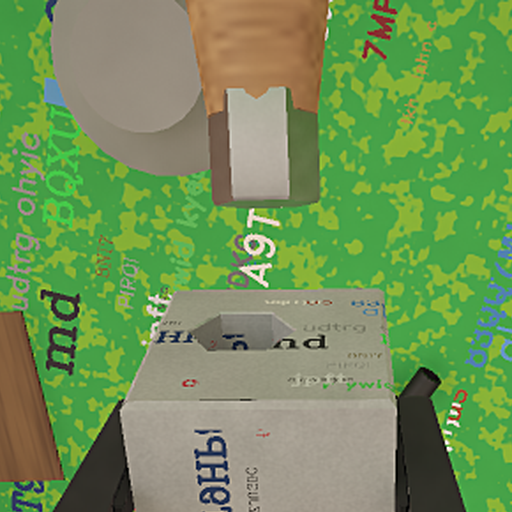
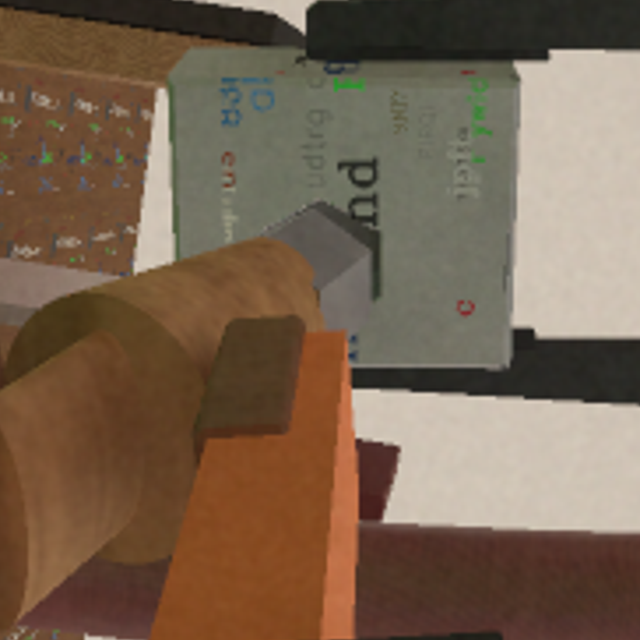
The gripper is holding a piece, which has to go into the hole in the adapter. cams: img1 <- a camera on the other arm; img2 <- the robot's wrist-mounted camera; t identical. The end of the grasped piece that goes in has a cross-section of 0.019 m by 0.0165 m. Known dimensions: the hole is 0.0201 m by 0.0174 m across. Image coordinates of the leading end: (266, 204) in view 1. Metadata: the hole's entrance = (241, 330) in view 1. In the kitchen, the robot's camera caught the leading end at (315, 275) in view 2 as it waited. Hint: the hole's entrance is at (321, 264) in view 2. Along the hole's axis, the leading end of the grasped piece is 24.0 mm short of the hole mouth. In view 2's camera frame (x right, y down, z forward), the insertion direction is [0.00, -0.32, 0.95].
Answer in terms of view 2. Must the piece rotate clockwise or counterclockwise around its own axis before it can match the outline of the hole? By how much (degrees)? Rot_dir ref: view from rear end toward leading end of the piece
1 deg counterclockwise
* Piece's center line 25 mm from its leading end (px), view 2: (231, 338)
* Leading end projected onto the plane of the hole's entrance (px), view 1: (273, 330)
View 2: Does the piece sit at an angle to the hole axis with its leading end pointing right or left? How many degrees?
20 deg right
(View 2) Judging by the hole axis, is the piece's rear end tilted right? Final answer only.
No
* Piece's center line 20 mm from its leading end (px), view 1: (261, 84)
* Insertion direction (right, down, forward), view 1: [0.00, 0.87, 0.49]
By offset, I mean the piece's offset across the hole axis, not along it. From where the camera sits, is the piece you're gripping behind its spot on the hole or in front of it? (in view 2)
In front
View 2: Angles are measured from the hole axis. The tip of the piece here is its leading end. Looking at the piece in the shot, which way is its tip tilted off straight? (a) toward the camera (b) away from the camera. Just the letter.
a
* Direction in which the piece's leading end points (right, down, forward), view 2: [0.36, -0.32, 0.88]
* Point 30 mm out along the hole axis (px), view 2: (312, 332)
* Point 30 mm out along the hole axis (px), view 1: (230, 169)
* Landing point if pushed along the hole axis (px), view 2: (322, 226)
